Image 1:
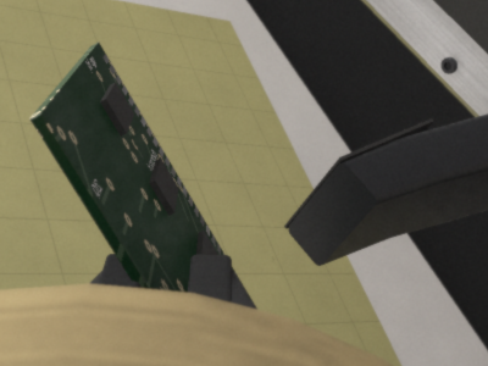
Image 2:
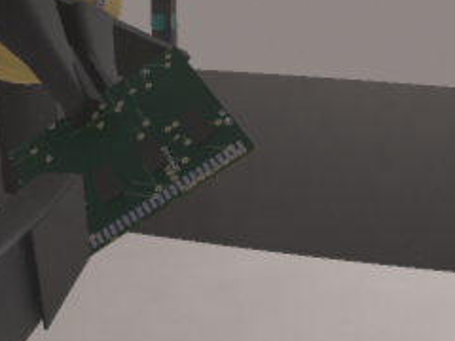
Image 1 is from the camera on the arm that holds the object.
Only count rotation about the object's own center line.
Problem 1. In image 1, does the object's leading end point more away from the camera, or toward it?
away

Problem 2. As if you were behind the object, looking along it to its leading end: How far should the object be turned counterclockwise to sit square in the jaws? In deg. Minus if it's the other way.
-30

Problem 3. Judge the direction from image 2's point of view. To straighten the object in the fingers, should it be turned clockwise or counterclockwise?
counterclockwise

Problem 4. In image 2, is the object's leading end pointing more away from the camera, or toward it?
toward
